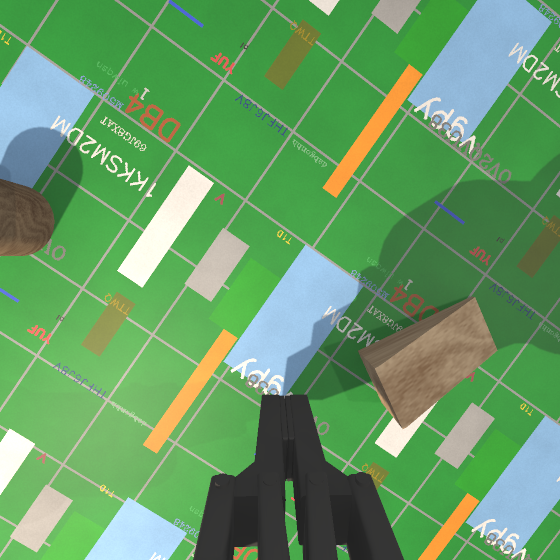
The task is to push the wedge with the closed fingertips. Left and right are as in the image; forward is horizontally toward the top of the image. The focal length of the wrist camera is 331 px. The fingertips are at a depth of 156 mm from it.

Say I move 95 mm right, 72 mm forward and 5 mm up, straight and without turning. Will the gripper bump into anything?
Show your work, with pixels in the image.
Path of the gripper's tip: (283, 413) to (495, 261)
Height above the table: 20 mm to 25 mm
After 37 mm, a finger hits the wedge at (375, 368).
Answer: Yes
